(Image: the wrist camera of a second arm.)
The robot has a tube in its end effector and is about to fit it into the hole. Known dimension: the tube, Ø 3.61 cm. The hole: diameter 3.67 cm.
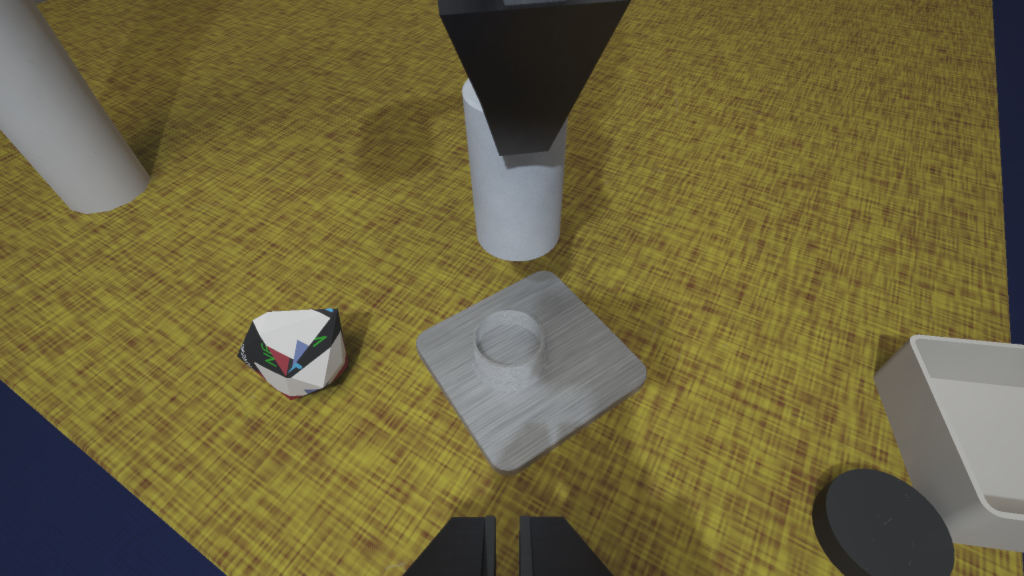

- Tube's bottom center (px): (518, 231)
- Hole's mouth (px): (508, 336)
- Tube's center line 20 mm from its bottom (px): (517, 194)
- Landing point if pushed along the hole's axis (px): (520, 334)
